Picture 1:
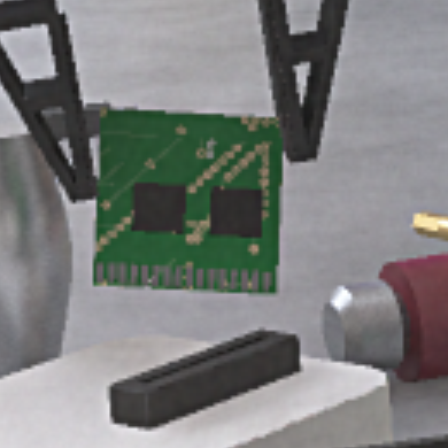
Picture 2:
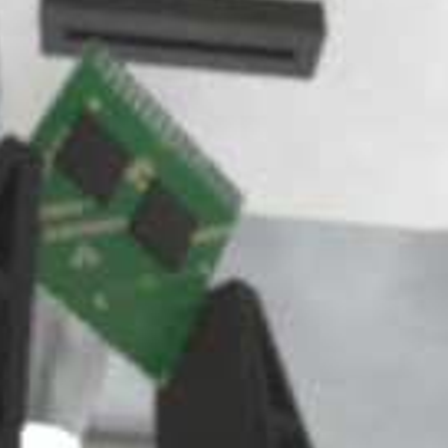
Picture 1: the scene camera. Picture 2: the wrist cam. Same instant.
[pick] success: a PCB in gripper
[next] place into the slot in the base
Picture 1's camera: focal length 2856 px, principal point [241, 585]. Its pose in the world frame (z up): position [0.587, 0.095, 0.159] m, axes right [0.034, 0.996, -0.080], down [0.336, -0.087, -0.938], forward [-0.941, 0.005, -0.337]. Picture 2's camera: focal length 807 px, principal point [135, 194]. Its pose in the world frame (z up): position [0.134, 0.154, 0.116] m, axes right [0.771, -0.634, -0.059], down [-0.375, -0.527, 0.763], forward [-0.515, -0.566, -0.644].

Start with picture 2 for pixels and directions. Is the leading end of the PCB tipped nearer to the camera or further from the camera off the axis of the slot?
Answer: Nearer
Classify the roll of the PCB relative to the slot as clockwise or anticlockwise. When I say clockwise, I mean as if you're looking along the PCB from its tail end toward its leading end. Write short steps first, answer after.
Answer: Across its leading end, its midline runs from [94, 38] to [242, 196]
Matched to the slot, that would run from [66, 83] to [286, 164]
So it's rolled about 43° clockwise
Final answer: Clockwise
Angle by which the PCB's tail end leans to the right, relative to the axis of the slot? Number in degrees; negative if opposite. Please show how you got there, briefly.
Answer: Leading end at [173, 122]
30 mm back along its center line: [80, 302]
If it were straight, that would be at [165, 305]
The difference has a component of 87.8 px to the left
At about 8.43 px/mm, that's 87.8 / 8.43 = 10.4 mm
Its tail end leans asin(10.4 / 30) = 20° that way, so its leading end points to the right
Final answer: -20
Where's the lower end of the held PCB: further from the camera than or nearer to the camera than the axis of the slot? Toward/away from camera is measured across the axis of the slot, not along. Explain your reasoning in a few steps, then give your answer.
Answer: Picture 2: leading end at [173, 122], slot at [180, 44]
Picture 1: leading end at [184, 290], slot at [205, 359]
Let g be the gap along the axis, d the offset away from picture 2's camera, and s the offset to the right in picture 2
s ≈ -0.6 mm
In picture 2 it looks 10.7 mm out along the axis: 0.63 g + 0.77 d = 10.7
In picture 1 it looks 12.7 mm out along the axis: 0.97 g + 0.16 d - 0.2 s = 12.7
Solving: g = 12.3 mm, d = 3.8 mm
Final answer: Further
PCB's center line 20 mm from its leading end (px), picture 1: [189, 179]
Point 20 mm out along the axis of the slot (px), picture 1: [195, 251]
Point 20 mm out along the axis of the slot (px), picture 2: [176, 143]
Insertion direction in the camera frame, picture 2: [0.06, -0.76, 0.64]
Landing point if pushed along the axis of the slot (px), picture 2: [175, 64]
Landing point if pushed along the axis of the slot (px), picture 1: [190, 356]
